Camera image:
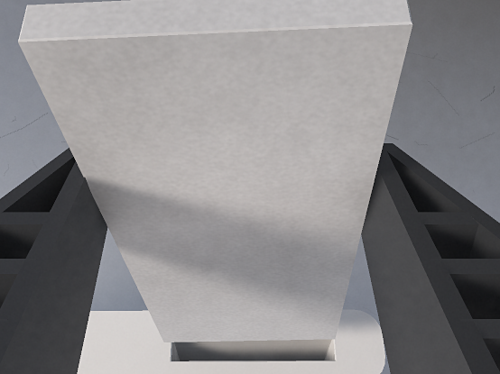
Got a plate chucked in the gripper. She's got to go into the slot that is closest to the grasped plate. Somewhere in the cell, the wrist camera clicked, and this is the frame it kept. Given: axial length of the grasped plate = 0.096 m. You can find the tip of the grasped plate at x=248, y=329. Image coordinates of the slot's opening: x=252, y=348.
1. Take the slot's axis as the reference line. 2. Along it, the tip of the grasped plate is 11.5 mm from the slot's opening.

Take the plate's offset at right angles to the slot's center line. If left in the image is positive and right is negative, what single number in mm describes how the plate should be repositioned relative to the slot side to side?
-1.1 mm

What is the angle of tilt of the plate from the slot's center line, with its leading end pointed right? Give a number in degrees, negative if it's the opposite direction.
3

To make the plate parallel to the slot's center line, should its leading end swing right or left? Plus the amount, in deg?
left, 3°
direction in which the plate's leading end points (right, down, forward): [0.06, 0.51, 0.86]
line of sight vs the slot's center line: 18°
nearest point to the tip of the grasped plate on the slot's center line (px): x=253, y=332
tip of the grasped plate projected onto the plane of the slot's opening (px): x=248, y=345
